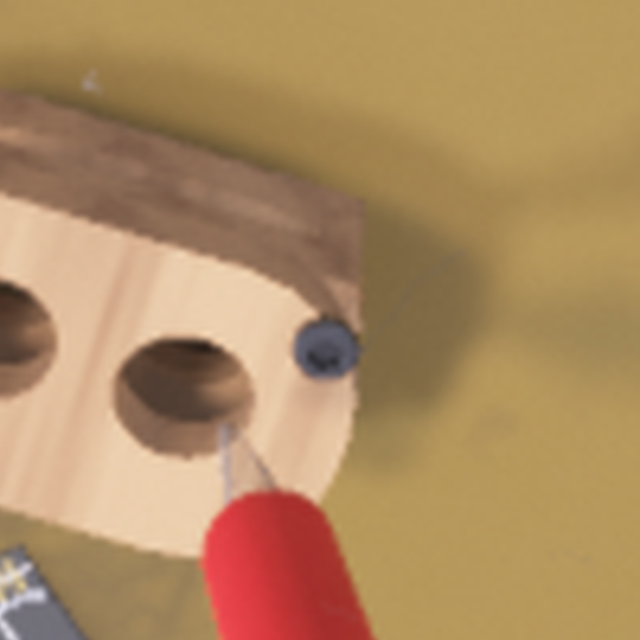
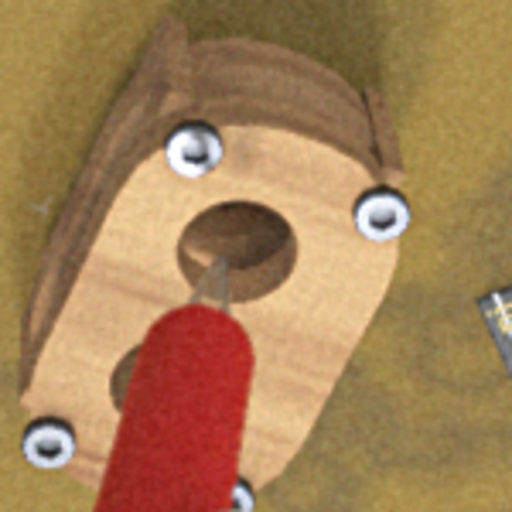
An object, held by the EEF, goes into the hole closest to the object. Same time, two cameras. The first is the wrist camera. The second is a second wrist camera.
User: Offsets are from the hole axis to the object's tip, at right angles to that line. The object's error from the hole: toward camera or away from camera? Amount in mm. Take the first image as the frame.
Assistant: Toward camera, 4 mm.

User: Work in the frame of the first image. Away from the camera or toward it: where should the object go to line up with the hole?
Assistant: Away from it

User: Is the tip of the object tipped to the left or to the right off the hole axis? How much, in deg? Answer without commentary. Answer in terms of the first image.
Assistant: Left, 10°

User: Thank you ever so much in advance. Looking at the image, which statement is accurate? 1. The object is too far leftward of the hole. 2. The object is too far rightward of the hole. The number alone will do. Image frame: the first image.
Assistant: 2

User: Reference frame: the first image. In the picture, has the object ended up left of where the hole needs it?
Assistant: No

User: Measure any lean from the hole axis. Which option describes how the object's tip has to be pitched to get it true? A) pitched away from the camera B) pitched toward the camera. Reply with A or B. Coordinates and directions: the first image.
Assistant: B

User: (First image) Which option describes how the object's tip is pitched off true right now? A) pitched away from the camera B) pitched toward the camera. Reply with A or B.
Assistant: A
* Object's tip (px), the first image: [229, 428]
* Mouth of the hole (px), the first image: [183, 397]
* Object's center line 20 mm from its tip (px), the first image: [257, 515]
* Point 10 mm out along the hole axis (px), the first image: [173, 452]
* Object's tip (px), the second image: [219, 262]
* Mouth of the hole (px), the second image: [237, 252]
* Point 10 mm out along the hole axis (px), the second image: [243, 301]
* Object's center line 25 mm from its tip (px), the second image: [199, 350]
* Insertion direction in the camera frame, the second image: [-0.03, -0.40, 0.91]
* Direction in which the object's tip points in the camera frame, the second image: [0.11, -0.19, 0.98]
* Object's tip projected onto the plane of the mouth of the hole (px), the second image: [213, 209]
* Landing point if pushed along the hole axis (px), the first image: [239, 370]
